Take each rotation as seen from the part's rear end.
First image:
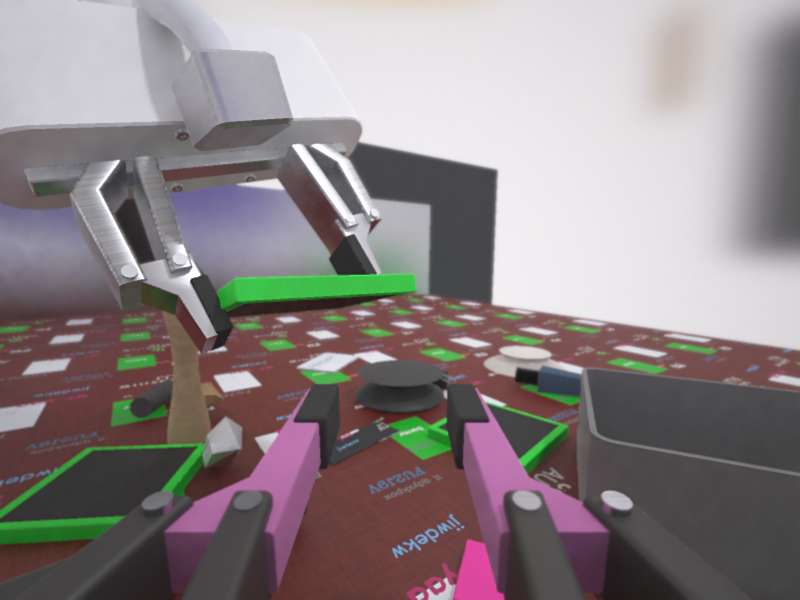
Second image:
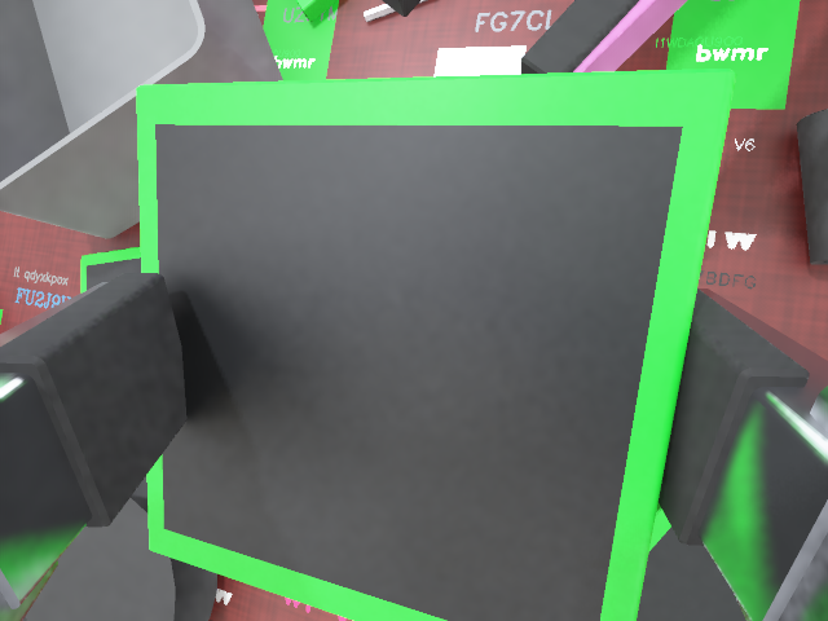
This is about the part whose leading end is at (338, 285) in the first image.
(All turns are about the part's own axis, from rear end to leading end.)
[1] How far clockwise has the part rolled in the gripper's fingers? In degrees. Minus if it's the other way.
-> -16
